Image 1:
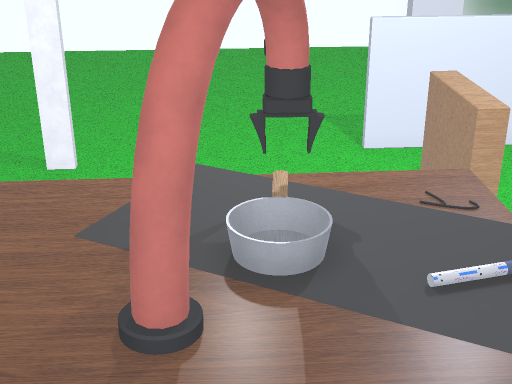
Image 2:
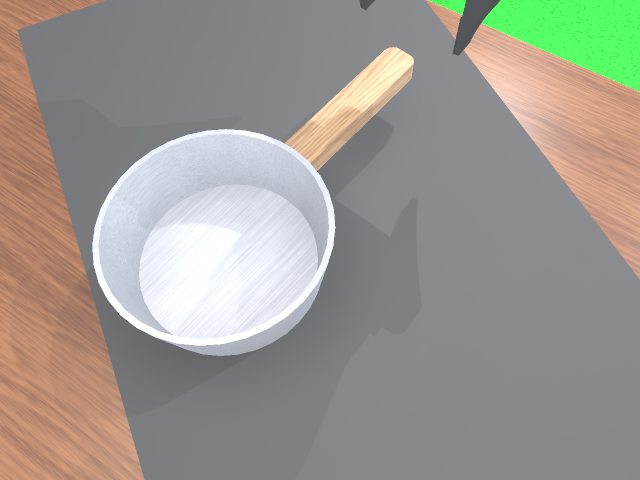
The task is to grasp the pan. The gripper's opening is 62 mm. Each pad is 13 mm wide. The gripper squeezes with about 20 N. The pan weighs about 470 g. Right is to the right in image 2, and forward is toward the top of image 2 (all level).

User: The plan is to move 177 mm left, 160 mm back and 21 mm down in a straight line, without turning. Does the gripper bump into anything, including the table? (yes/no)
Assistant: no
